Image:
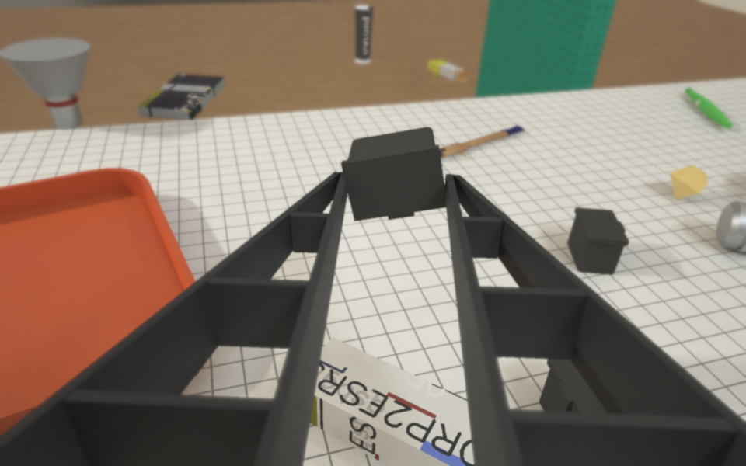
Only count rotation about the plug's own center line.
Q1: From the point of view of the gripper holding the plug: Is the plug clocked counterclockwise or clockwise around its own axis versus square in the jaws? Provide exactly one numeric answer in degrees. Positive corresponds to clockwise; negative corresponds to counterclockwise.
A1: -11

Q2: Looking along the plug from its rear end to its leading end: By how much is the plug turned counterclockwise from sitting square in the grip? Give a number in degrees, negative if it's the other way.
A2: +11
